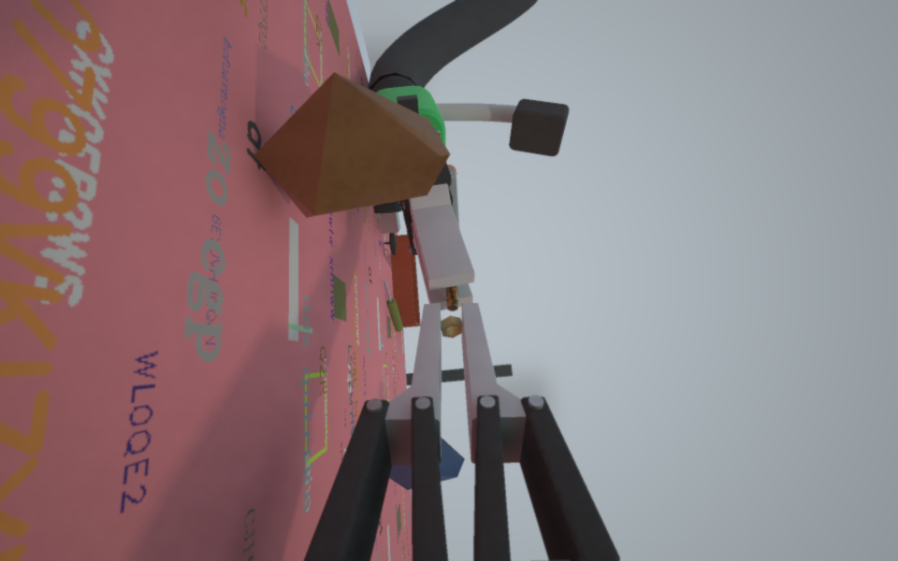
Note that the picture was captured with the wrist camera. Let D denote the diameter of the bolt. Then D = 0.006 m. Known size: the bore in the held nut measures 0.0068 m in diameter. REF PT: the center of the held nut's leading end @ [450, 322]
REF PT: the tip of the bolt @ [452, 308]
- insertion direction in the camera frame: [-0.02, -0.77, 0.64]
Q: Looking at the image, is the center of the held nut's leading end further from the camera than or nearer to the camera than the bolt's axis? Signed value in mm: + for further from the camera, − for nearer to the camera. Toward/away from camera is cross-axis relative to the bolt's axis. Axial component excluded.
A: 0
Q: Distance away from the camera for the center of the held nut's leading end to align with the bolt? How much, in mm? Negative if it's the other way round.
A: 0
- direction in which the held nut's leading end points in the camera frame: [-0.20, -0.68, 0.70]
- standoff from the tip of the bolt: 8 mm
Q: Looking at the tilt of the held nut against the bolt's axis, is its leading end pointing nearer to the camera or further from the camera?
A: further
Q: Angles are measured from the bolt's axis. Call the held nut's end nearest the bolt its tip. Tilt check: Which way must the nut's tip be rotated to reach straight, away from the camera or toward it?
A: The tip must be rotated 6° toward the camera.
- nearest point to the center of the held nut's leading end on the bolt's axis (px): [453, 322]
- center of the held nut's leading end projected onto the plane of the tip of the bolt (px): [450, 308]
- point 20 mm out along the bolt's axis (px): [453, 344]
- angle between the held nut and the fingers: 18°
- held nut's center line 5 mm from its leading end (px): [452, 330]
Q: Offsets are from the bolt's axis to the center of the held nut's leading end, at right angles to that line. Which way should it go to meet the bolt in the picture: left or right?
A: Right
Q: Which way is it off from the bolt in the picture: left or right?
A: Left
